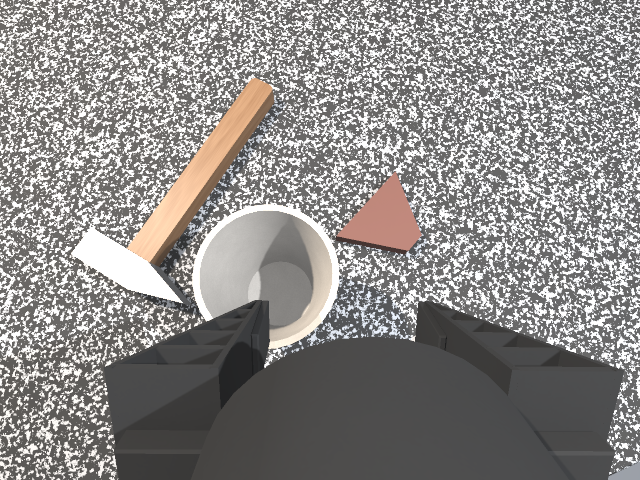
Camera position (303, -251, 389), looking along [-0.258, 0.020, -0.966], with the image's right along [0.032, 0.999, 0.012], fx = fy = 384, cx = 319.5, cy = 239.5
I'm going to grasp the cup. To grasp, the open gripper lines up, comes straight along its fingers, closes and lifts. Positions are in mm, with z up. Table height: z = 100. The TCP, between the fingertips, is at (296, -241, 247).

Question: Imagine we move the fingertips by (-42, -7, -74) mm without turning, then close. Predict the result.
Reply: It's held firmly, and lifts cleanly.

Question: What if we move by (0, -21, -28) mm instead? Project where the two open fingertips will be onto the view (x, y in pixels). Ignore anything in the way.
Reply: (227, 326) and (350, 327)

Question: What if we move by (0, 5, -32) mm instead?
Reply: (288, 325) and (407, 325)

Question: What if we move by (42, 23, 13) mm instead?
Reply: (341, 457) and (515, 458)

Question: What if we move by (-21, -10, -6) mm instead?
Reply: (246, 267) and (382, 268)

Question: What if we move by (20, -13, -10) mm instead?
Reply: (237, 379) and (380, 380)

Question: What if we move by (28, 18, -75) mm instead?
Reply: (319, 381) and (418, 381)

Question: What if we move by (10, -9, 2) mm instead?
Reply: (242, 350) and (394, 351)

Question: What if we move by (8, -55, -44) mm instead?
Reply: (161, 348) and (276, 349)
